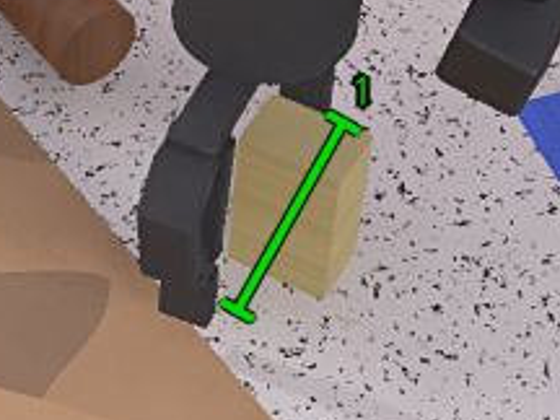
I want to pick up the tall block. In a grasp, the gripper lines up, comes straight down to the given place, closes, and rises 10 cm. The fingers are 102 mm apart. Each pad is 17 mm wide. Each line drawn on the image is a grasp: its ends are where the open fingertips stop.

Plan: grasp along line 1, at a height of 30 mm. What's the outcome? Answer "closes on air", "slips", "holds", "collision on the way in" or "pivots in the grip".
holds
